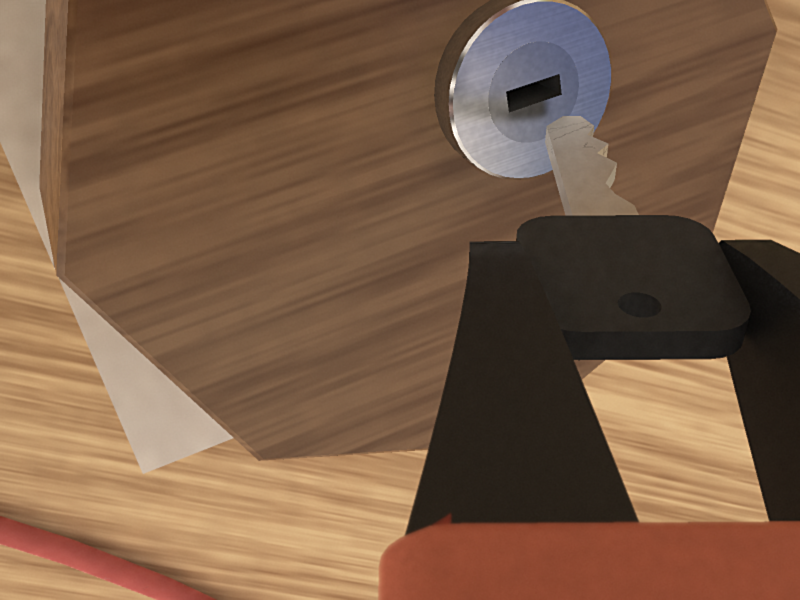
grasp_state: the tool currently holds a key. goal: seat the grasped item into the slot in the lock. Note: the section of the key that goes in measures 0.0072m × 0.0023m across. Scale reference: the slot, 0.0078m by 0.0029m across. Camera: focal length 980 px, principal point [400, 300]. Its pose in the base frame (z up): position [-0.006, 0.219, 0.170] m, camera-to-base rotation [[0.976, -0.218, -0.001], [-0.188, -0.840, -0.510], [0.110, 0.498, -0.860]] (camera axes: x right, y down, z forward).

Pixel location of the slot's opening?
[534, 93]

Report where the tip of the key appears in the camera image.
[570, 123]

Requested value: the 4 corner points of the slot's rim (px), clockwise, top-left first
[505, 91], [559, 73], [561, 94], [508, 112]

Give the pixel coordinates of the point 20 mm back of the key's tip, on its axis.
[597, 200]

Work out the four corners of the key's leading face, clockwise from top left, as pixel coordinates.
[563, 115], [580, 115], [578, 131], [561, 132]

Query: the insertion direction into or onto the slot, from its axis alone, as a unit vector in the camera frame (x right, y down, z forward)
[-0.37, -0.42, 0.83]

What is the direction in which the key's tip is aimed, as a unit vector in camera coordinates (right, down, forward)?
[-0.01, -0.58, 0.81]

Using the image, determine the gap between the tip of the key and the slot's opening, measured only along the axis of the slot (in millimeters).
3.8

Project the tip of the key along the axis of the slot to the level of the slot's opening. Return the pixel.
[555, 116]

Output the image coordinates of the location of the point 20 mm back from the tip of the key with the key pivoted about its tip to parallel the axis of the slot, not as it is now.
[662, 172]

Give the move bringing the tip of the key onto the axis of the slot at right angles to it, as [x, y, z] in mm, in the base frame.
[-2.6, 4.1, 0.7]

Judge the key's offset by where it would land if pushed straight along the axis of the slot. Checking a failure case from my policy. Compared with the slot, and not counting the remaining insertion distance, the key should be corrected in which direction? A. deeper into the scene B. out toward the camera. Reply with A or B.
B

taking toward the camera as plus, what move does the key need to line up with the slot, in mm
+4.7 mm

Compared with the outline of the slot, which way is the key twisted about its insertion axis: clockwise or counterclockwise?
It's twisted clockwise.

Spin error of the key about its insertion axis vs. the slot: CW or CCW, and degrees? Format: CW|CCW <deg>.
CW 10

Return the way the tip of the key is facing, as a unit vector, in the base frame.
[0.12, 0.07, -0.99]

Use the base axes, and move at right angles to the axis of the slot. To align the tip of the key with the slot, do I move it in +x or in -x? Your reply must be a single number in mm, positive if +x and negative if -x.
-2.6

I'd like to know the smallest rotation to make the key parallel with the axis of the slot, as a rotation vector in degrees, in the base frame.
[-4, 22, 1]

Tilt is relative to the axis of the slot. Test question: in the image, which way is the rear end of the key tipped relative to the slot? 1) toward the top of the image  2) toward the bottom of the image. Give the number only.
2

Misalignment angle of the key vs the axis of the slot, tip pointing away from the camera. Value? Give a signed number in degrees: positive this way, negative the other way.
15
